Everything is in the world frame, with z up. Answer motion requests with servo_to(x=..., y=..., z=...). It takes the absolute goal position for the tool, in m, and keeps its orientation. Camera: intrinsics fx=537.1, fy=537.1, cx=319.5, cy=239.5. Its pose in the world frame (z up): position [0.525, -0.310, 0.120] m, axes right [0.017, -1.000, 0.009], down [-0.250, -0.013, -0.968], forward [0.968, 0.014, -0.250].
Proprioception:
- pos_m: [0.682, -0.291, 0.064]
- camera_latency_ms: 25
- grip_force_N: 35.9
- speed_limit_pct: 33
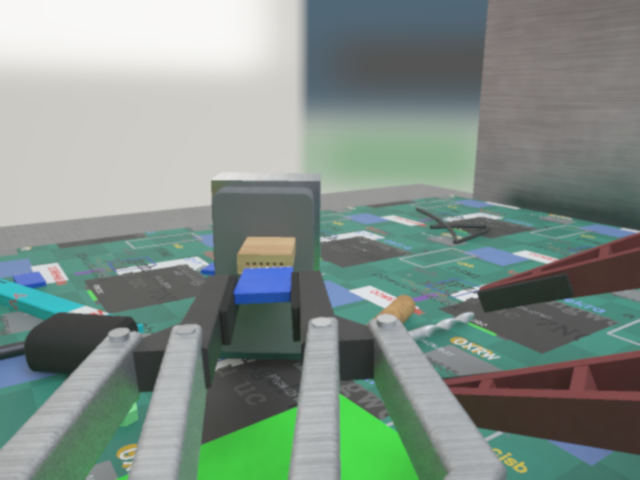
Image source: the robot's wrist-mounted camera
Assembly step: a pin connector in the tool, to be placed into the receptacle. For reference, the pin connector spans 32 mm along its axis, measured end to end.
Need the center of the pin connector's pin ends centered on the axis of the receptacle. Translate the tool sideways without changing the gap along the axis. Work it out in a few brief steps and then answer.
Now at [0.682, -0.291, 0.064]
Move by [0.000, 0.004, -0.004]
x: 0.682 + 0.000 = 0.682
y: -0.291 + 0.004 = -0.287
z: 0.064 - 0.004 = 0.060
Answer: servo_to(x=0.682, y=-0.287, z=0.060)
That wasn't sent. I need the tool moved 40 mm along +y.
servo_to(x=0.682, y=-0.251, z=0.064)
